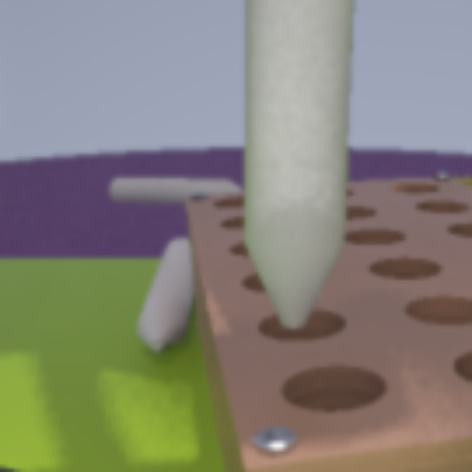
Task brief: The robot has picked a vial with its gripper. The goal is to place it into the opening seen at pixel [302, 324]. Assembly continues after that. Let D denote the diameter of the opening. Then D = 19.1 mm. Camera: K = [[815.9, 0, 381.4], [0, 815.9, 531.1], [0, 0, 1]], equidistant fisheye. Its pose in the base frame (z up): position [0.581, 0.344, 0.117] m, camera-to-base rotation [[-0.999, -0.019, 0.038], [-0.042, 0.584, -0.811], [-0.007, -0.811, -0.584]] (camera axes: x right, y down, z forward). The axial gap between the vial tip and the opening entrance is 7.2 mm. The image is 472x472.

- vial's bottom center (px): (294, 323)
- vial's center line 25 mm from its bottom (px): (295, 195)
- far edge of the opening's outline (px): (301, 309)
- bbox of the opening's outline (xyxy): [257, 309, 346, 341]
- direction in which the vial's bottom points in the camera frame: [-0.05, 0.81, 0.58]
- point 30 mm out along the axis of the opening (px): (295, 187)
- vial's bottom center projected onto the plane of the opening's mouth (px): (296, 357)
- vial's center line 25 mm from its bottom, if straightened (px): (287, 196)
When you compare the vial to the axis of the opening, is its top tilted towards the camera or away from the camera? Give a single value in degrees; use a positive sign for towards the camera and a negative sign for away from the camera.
0
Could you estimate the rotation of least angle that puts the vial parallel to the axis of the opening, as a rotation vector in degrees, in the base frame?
[-1, 3, 0]
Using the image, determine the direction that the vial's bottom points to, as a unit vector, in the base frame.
[0.06, 0.01, -1.00]
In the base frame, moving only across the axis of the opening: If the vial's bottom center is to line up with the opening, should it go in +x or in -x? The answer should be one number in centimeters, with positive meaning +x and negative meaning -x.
0.1
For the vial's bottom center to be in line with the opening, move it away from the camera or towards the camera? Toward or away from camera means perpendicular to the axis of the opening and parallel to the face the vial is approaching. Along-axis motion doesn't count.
away
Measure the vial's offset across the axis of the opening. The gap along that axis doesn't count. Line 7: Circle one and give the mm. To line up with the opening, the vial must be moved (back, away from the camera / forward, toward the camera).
Back, away from the camera, 18 mm
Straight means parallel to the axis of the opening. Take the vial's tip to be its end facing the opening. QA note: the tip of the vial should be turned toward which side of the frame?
Right
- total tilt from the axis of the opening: 3°
